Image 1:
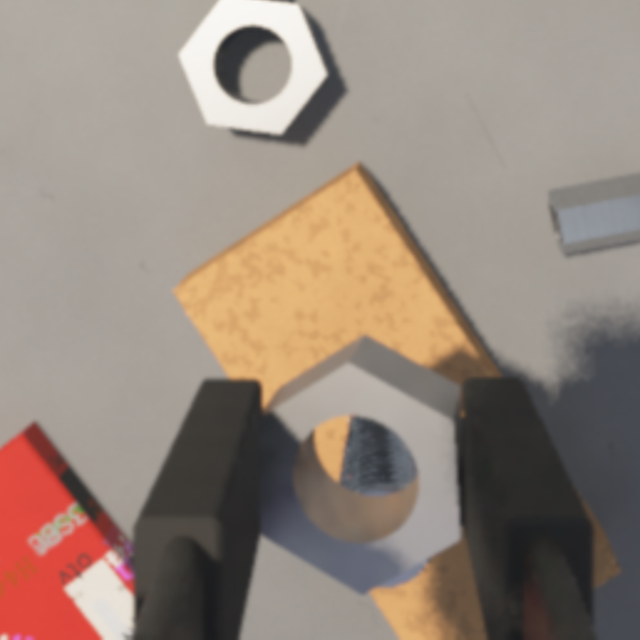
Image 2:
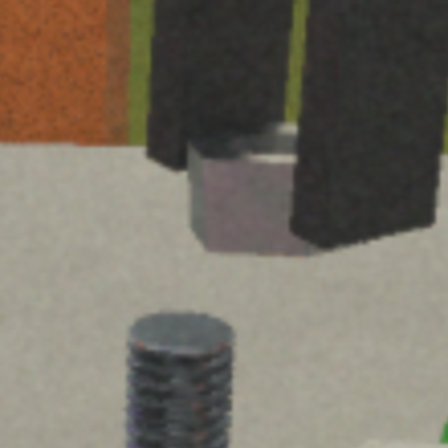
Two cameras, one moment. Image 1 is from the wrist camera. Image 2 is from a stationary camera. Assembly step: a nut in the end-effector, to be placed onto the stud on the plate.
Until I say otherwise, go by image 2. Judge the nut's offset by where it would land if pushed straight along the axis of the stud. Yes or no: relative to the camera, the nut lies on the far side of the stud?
Yes

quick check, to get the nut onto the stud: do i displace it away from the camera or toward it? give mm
toward the camera, 13 mm

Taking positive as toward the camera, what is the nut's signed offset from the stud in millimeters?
-13 mm

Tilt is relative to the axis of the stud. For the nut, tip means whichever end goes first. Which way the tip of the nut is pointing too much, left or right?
It points too much to the right.

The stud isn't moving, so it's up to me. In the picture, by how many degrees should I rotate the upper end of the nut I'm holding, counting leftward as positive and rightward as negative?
-4°

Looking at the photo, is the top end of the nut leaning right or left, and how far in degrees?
Left, 4°

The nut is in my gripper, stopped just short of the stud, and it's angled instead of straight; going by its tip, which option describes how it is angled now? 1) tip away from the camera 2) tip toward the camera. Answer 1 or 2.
2

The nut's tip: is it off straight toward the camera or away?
Toward, by 5°.

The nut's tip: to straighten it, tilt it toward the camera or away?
Away, by 5°.

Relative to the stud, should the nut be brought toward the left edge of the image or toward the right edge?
It should be brought toward the left edge.
